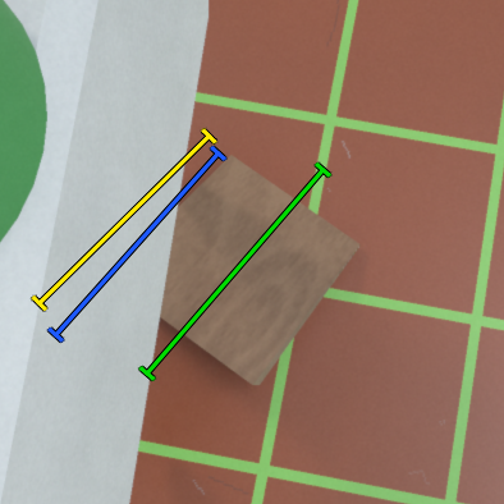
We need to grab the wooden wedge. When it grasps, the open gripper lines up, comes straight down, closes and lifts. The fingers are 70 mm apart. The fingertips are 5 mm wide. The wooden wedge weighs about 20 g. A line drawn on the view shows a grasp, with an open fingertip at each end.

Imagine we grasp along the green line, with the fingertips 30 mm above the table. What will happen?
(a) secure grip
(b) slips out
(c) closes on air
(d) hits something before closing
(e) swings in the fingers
c
